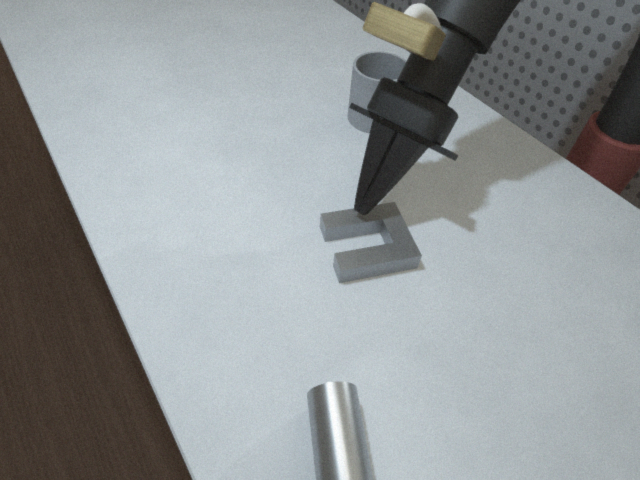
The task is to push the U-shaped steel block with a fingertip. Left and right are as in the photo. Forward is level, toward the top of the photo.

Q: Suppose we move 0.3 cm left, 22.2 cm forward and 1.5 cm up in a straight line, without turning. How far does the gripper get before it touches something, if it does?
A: About 13.8 cm
